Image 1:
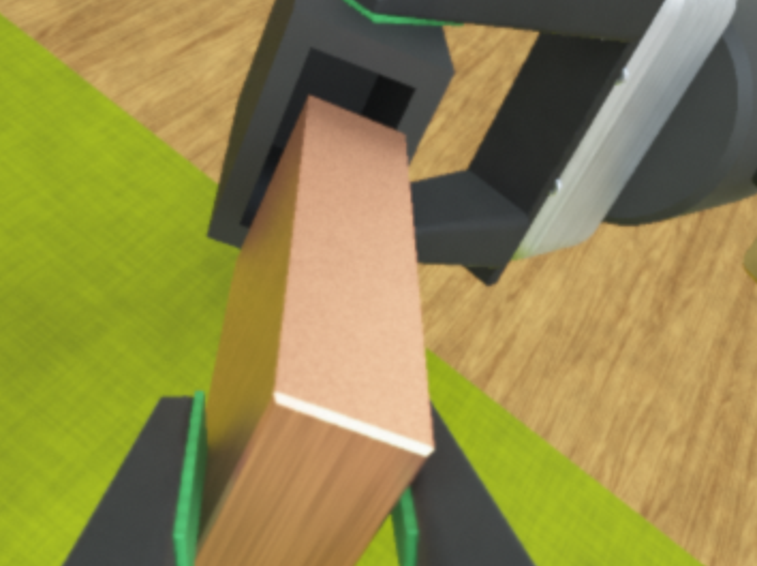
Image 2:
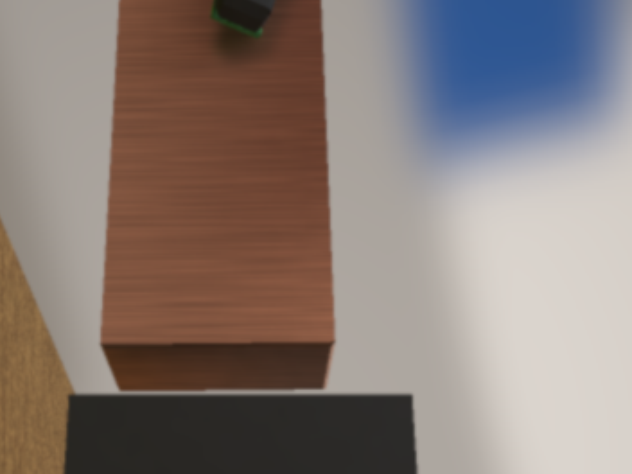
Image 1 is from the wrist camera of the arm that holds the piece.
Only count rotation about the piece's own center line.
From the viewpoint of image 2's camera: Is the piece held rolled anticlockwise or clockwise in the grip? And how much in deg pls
23° anticlockwise
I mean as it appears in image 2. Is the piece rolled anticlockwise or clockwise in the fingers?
Anticlockwise
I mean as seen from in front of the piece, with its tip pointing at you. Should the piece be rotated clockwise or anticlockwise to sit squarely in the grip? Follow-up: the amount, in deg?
23° clockwise
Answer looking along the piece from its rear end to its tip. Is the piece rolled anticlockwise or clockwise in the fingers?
Clockwise
